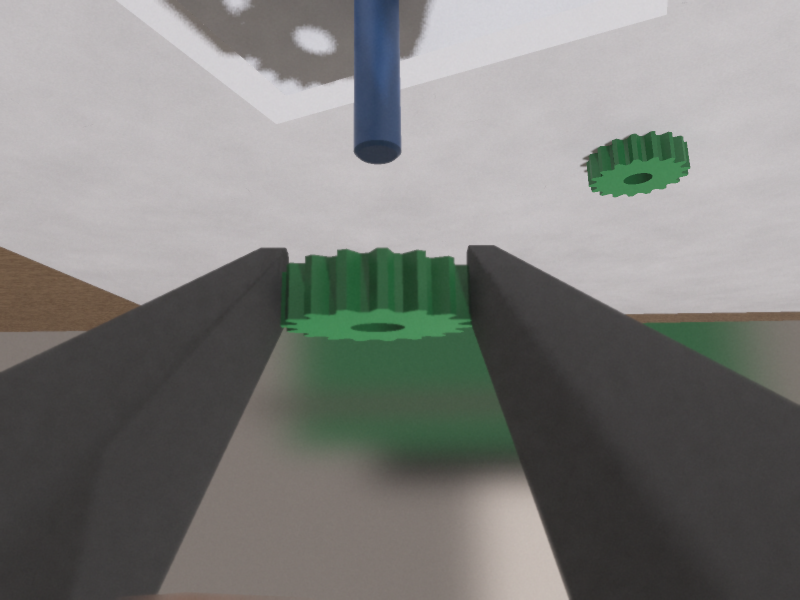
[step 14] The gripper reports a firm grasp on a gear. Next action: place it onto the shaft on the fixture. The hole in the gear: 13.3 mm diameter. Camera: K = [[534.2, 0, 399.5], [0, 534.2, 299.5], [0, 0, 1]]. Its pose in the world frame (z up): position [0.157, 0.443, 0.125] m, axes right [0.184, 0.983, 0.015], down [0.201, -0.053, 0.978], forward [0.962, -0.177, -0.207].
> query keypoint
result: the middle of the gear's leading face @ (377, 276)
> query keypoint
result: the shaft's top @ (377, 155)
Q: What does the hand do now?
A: It's lined up and straight, so guide it straight on.
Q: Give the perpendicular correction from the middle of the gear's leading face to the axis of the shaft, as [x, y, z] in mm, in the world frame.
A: [0.2, 0.2, 0.0]
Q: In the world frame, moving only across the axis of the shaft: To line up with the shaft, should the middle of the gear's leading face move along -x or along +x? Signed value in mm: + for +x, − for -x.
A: 0
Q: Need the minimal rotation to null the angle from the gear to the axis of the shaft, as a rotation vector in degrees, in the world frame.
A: [0, 0, 0]
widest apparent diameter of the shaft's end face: 40 px
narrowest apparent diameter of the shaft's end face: 19 px
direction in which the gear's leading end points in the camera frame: [-0.02, -0.98, 0.21]
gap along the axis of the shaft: 33 mm
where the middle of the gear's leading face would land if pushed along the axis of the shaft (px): (376, 155)
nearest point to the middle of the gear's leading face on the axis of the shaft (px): (378, 276)
